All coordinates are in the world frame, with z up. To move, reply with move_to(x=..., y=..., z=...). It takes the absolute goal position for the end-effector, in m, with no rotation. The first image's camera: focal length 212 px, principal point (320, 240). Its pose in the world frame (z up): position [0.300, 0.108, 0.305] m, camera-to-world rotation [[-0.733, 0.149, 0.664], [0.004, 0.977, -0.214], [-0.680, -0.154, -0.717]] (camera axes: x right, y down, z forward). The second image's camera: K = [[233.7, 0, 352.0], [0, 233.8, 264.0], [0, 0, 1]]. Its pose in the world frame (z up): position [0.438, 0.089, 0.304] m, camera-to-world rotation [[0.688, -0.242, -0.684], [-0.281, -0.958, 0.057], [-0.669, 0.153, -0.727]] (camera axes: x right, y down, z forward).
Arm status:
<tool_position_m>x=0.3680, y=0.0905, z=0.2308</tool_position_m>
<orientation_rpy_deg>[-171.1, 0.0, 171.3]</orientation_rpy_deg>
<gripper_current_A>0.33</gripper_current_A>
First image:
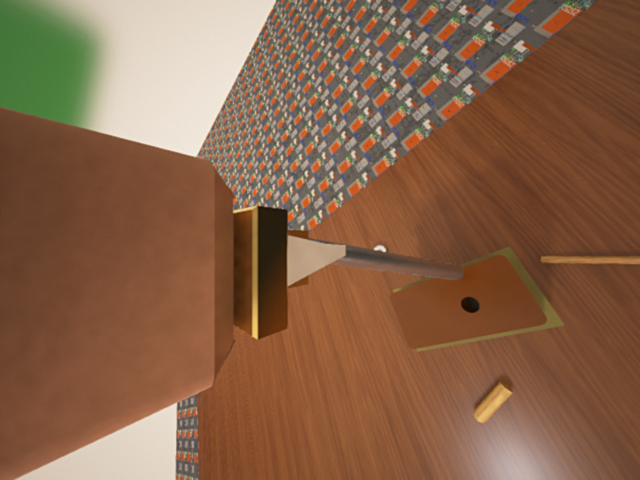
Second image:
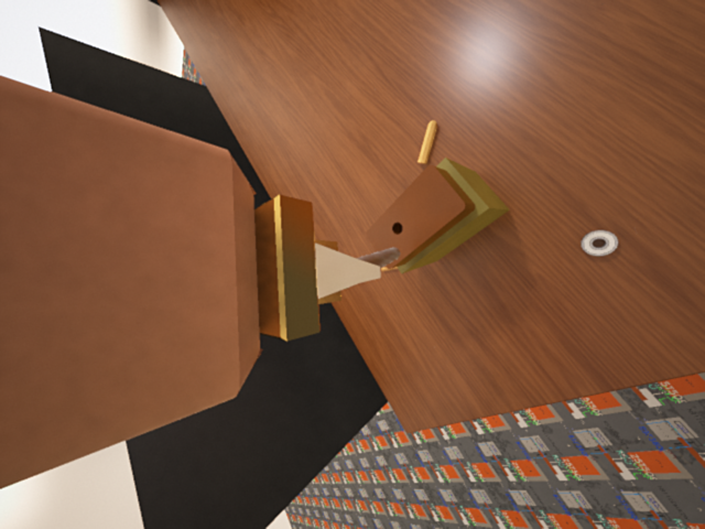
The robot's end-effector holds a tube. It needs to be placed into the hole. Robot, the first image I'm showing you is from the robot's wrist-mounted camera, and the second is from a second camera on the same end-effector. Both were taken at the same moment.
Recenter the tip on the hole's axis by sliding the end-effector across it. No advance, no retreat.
move_to(x=0.3658, y=0.1126, z=0.2308)
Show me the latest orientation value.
[-171.1, 0.0, 171.3]
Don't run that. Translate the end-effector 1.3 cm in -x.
move_to(x=0.3550, y=0.0905, z=0.2308)
